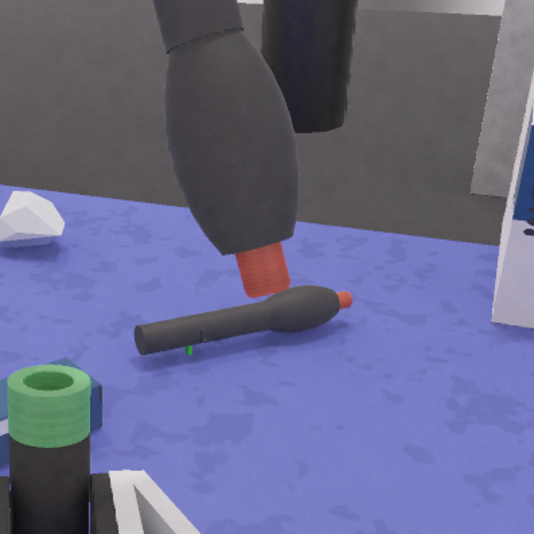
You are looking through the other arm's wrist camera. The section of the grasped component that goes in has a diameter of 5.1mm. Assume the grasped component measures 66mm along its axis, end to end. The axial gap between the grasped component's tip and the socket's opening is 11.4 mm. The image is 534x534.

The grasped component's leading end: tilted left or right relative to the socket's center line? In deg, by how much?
17° right

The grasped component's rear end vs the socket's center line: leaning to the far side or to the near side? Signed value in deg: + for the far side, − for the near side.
12
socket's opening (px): x=48, y=380
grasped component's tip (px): x=269, y=292
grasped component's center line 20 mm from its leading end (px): x=223, y=112
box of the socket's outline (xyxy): [23, 370, 73, 390]
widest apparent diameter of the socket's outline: 50 px
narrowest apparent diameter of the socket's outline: 19 px
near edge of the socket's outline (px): x=46, y=390
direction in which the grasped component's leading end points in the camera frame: [0.27, 0.95, 0.13]
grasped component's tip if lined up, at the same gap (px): x=47, y=285
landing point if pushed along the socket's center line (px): x=262, y=388
